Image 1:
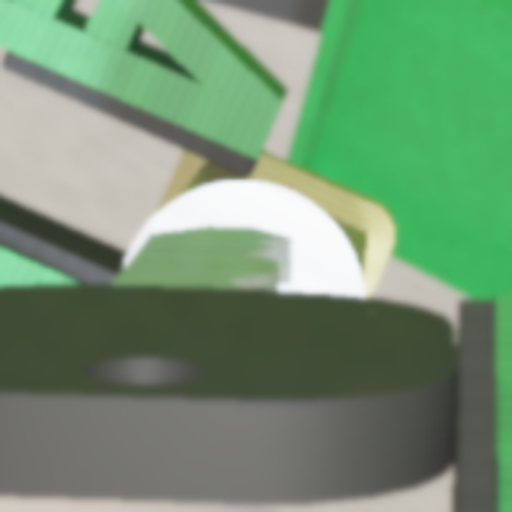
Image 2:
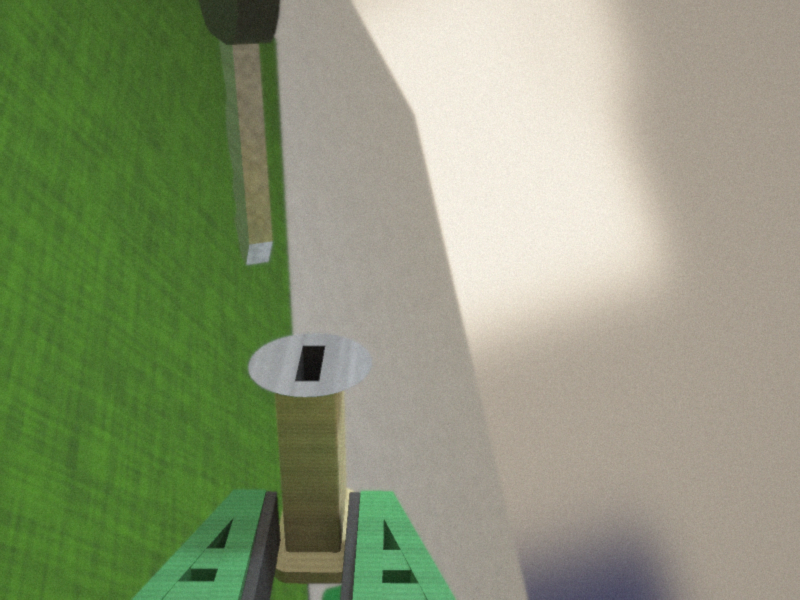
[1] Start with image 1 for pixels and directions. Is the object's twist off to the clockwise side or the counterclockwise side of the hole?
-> counterclockwise
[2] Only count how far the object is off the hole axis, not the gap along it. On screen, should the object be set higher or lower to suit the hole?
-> lower
